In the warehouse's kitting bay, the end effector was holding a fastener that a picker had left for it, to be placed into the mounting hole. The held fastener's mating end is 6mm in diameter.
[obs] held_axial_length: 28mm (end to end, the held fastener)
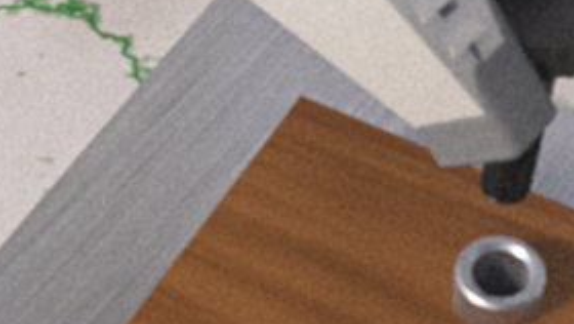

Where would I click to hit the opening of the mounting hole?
[500, 270]
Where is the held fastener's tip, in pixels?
[505, 187]
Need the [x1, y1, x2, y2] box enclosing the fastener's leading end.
[480, 169, 529, 206]
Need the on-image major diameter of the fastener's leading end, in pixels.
50 px
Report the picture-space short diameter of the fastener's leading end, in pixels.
37 px
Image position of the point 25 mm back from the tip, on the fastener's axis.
[540, 20]
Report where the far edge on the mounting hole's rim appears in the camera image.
[504, 247]
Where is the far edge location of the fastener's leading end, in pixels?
[508, 169]
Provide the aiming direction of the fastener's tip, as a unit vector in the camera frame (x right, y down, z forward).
[-0.10, 0.60, 0.79]
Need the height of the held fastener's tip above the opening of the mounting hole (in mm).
13 mm
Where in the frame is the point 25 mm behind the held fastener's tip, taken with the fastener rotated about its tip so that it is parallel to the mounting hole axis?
[530, 29]
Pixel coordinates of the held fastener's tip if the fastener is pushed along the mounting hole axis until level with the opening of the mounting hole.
[494, 252]
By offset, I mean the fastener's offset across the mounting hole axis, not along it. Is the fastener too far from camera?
Yes
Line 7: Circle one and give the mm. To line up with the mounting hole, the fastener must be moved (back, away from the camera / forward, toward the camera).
Forward, toward the camera, 3 mm
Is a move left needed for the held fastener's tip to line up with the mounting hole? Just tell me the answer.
No
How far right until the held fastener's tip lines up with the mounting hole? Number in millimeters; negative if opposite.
1
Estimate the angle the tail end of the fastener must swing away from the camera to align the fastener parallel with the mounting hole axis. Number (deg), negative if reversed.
-4
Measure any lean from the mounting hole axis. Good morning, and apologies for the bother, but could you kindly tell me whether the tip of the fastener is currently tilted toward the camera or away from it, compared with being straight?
Toward
